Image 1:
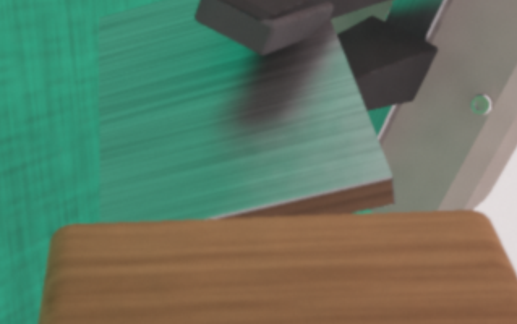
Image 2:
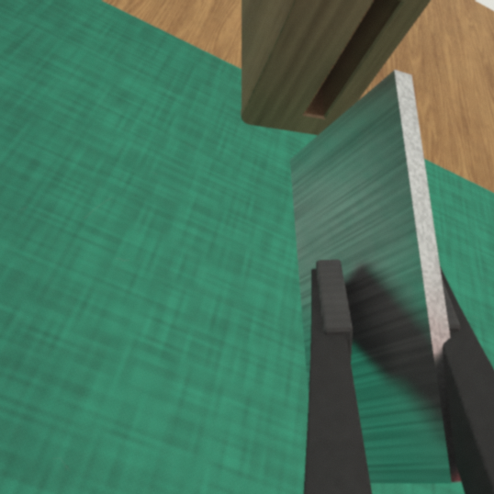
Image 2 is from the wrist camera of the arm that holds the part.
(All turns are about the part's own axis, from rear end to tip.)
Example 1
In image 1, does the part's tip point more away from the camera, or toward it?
Toward

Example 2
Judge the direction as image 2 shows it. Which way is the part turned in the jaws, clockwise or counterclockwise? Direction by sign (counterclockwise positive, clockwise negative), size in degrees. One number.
-31

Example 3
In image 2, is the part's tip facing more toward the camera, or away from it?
Away
